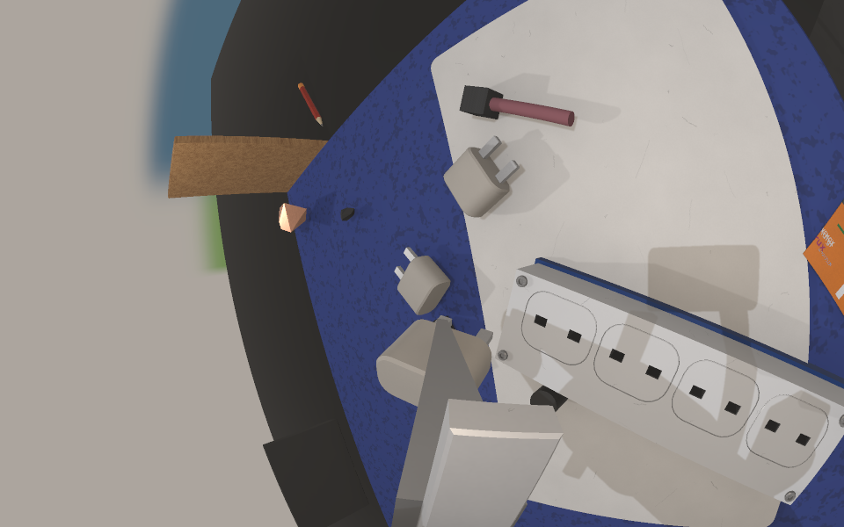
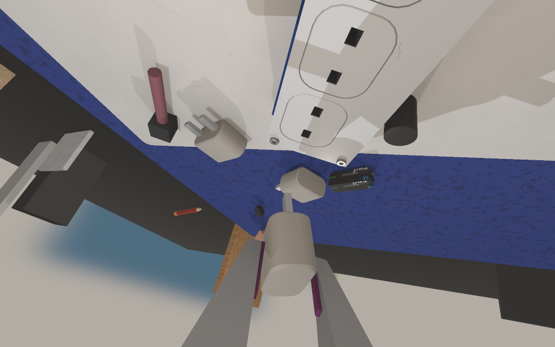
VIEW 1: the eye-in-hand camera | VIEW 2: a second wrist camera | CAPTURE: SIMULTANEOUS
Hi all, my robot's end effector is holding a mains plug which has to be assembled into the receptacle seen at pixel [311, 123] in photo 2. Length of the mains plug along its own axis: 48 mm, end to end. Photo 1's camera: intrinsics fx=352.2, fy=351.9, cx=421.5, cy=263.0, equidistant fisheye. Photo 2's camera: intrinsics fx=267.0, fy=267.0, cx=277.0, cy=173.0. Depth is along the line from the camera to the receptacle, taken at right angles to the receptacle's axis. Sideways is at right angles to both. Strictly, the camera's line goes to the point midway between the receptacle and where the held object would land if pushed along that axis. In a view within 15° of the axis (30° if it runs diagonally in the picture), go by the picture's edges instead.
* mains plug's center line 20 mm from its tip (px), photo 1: (448, 349)
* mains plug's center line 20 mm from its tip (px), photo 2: (284, 234)
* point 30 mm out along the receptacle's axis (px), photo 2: (301, 164)
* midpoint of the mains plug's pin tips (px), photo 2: (282, 206)
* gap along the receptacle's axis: 45.1 mm

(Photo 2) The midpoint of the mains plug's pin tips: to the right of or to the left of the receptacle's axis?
left

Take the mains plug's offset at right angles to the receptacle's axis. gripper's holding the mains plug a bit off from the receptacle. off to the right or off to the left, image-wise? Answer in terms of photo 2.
to the left
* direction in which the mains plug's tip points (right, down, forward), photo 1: [0.51, -0.41, 0.76]

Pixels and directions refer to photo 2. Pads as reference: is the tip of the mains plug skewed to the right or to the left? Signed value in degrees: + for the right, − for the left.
-13
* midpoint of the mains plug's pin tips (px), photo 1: (466, 326)
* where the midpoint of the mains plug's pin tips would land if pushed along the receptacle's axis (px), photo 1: (514, 306)
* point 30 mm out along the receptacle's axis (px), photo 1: (531, 345)

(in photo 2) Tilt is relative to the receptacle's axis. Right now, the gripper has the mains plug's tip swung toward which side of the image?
Left

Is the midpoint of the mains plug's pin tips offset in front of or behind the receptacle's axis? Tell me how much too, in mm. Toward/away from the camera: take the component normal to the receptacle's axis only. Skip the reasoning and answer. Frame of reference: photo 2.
29.4 mm behind

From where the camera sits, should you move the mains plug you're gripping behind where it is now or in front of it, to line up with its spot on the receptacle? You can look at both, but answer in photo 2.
In front
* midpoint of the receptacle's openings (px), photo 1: (557, 328)
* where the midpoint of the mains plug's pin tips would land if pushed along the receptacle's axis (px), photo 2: (296, 148)

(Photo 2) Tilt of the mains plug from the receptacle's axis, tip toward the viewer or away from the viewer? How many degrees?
15° away

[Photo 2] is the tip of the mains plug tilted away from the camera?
yes

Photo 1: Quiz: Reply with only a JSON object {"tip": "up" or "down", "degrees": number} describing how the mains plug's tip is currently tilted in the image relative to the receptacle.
{"tip": "up", "degrees": 21}
